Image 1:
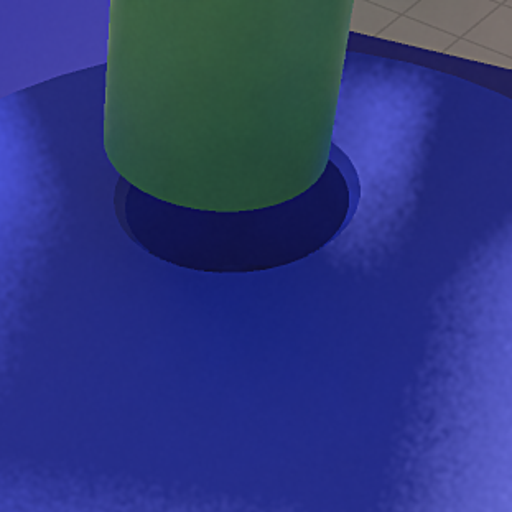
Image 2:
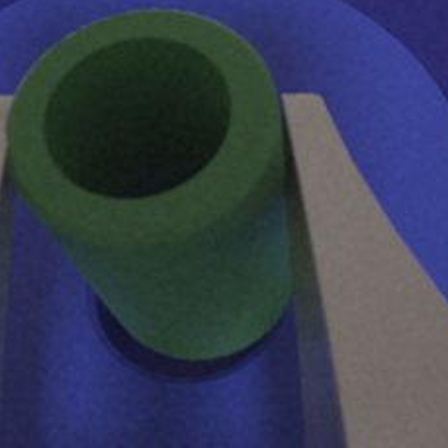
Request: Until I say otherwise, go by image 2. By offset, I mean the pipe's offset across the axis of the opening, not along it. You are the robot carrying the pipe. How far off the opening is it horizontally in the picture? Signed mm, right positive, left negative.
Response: +2 mm
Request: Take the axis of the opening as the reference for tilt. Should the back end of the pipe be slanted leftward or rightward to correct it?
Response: It should be slanted rightward.
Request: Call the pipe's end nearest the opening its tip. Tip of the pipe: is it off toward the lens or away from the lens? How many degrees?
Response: Away from the lens, 3°
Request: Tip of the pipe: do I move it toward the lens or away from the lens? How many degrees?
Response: Toward the lens, 3°
